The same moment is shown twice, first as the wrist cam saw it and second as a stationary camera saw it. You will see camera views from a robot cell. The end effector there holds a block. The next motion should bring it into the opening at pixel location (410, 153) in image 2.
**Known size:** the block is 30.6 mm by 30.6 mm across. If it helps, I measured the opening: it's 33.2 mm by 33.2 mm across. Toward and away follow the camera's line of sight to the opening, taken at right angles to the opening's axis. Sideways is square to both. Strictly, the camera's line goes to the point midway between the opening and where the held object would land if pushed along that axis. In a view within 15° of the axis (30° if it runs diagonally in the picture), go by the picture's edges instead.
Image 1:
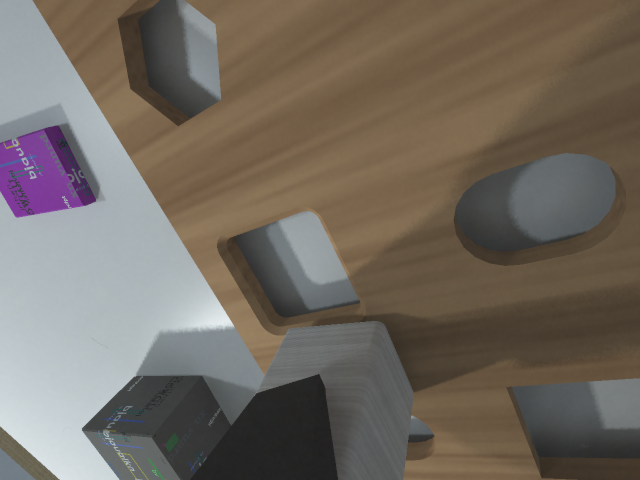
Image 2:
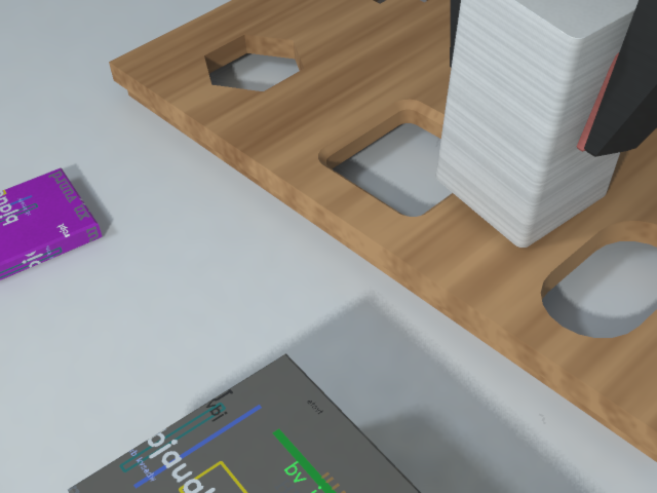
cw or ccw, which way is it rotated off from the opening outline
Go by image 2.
cw

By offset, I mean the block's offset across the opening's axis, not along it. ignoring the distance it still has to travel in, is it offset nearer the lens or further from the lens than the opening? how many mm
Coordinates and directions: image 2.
nearer the lens, 13.1 mm

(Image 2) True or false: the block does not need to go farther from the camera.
False

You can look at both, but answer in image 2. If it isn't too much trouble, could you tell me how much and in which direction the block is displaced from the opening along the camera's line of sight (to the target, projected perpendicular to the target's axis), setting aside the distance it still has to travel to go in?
13.1 mm toward the camera

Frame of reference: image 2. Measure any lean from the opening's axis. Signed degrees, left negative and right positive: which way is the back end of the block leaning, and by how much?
+4.6°

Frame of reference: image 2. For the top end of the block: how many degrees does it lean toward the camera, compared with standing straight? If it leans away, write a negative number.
+4.1°

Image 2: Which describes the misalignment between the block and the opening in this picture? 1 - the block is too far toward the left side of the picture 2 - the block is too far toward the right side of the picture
2

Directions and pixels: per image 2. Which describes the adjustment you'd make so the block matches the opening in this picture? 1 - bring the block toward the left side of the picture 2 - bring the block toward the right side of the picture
1

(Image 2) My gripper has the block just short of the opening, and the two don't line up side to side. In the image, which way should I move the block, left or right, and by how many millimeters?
Left, 27.9 mm
